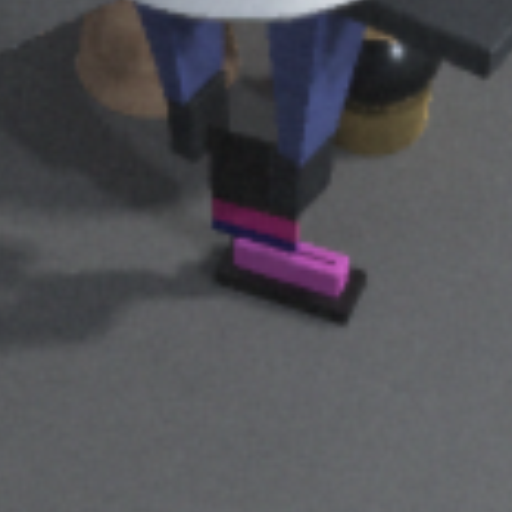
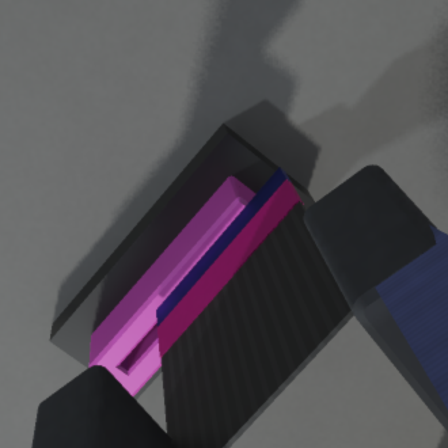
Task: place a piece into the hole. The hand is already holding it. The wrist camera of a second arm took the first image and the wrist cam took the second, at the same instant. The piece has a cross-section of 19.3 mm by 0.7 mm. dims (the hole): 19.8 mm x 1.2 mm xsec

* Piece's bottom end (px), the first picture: (254, 241)
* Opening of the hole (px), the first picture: (290, 248)
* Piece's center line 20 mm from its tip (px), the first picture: (253, 176)
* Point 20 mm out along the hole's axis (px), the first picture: (291, 184)
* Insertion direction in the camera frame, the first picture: [0.02, 0.60, 0.80]
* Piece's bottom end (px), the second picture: (218, 242)
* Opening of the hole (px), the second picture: (183, 302)
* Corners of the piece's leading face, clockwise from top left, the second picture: (278, 168), (283, 172), (161, 312), (156, 308)
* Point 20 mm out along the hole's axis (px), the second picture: (198, 405)
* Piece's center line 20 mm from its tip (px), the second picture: (243, 334)
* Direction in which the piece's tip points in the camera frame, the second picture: [0.00, -0.32, 0.95]
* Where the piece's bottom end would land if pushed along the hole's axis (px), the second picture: (217, 238)
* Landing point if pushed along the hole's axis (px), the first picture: (254, 244)

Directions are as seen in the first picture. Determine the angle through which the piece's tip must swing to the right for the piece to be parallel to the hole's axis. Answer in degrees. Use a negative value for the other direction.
0

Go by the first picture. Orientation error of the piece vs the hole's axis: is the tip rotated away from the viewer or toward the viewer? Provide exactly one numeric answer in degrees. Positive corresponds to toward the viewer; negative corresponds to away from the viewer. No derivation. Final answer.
0

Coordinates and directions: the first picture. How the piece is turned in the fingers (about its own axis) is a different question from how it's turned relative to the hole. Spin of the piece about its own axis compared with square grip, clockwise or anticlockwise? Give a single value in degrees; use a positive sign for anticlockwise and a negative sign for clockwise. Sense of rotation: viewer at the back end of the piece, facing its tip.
+13

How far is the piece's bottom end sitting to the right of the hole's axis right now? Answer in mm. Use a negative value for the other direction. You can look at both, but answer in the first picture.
-7.7

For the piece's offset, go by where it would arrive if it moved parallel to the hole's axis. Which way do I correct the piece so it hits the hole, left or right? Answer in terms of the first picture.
right

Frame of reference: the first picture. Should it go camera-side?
Yes.

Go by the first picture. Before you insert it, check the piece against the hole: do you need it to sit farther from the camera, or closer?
Closer
